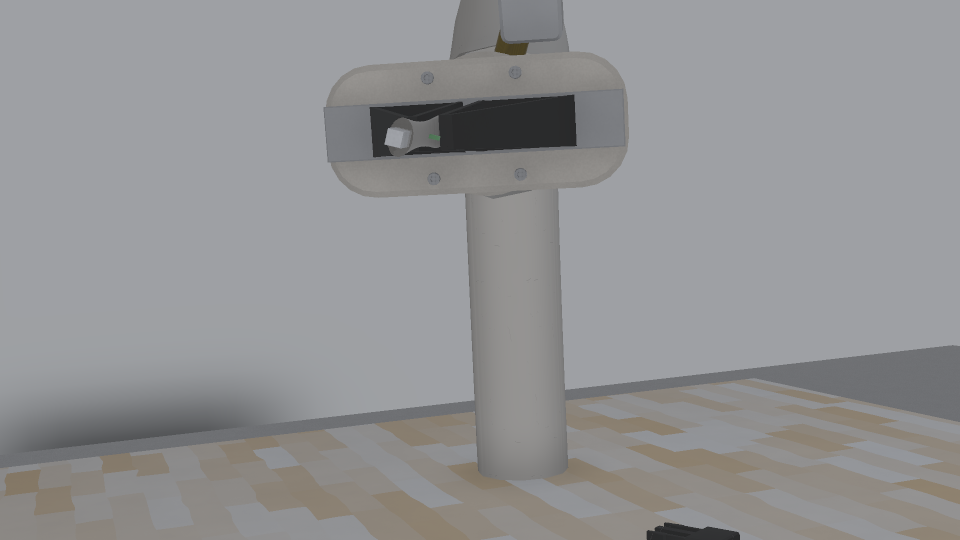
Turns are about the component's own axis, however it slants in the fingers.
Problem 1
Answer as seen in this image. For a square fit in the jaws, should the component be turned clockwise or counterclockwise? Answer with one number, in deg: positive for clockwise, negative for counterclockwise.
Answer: -16.8
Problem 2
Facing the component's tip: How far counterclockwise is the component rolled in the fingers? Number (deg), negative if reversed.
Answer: -16.8
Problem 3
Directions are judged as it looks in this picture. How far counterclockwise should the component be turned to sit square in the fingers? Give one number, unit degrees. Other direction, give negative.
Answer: 16.8
